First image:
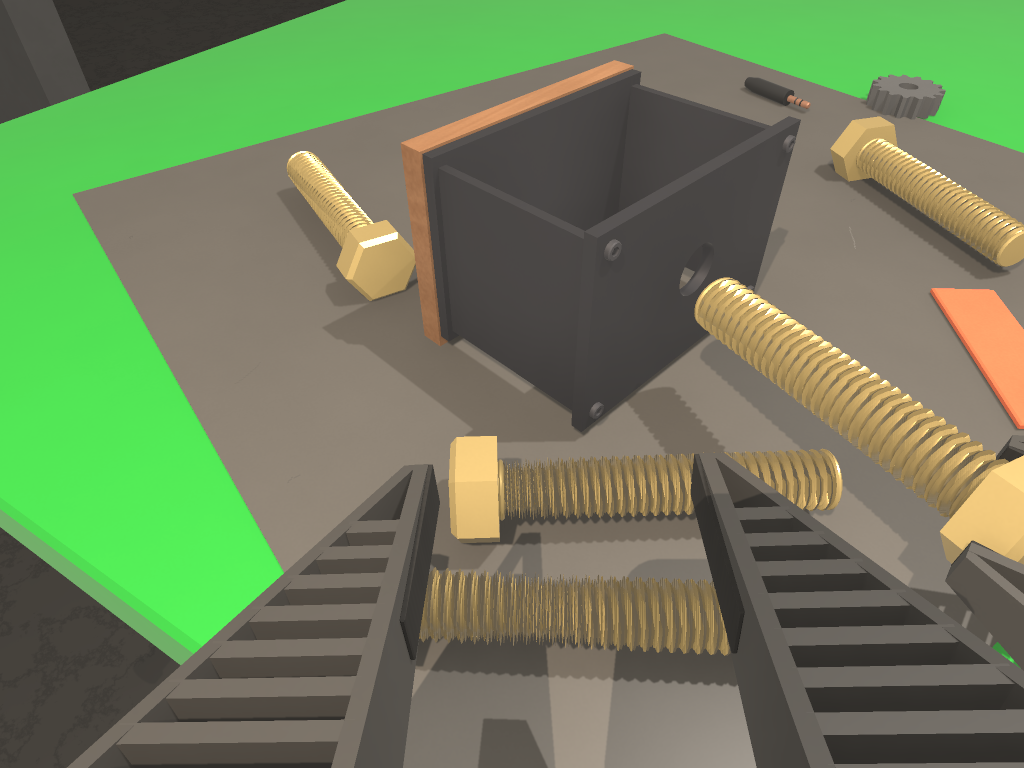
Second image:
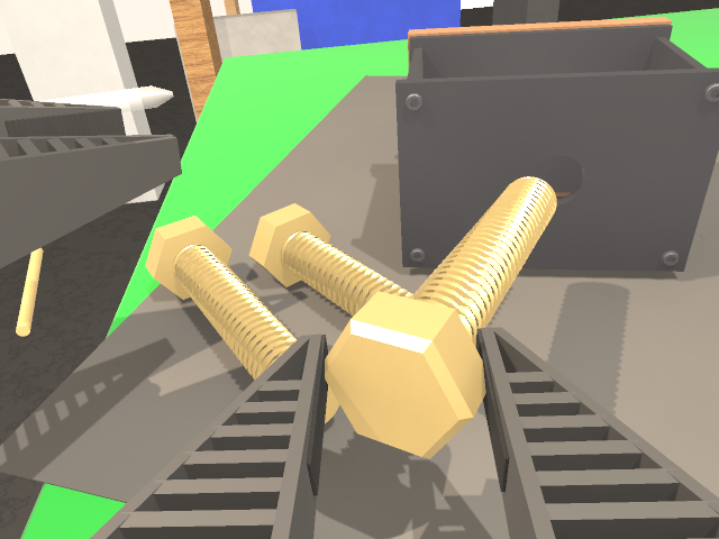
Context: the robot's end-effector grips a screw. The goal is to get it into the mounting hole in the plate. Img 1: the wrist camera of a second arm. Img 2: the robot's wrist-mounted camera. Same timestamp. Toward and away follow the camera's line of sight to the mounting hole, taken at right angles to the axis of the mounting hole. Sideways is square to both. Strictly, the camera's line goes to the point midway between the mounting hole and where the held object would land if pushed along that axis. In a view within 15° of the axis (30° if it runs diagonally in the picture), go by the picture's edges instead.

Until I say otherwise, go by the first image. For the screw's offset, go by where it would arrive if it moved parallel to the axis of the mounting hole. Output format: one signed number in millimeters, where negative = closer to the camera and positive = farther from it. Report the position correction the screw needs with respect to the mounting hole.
6.9
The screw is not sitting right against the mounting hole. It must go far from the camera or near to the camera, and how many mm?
Far from the camera, by 6.9 mm.
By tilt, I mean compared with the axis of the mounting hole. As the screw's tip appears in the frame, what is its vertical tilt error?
Tip tilted up
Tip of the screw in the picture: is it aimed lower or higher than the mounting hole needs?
higher
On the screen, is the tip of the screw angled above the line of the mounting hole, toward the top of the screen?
Yes
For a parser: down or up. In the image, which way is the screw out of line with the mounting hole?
down
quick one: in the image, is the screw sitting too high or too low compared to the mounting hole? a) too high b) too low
b
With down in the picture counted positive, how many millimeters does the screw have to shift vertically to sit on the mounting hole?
-5.7 mm
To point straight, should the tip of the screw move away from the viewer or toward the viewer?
toward
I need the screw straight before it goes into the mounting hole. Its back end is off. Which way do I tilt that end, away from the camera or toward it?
Away from the camera.
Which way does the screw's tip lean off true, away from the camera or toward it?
Away
